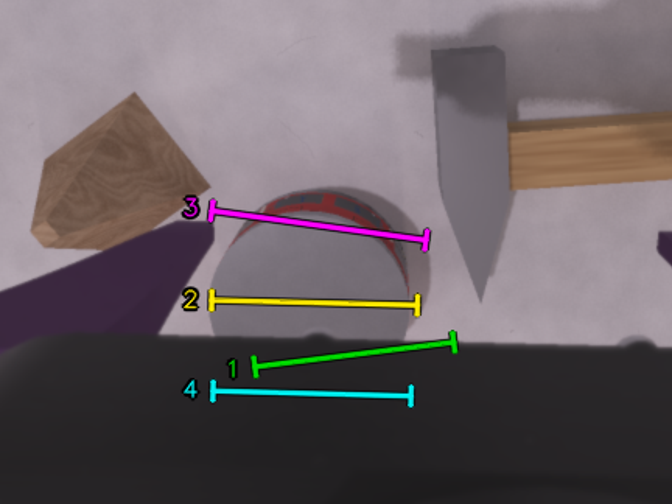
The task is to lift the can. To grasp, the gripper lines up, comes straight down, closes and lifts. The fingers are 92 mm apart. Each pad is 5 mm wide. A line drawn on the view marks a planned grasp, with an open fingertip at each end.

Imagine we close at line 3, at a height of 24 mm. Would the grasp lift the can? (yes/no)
no
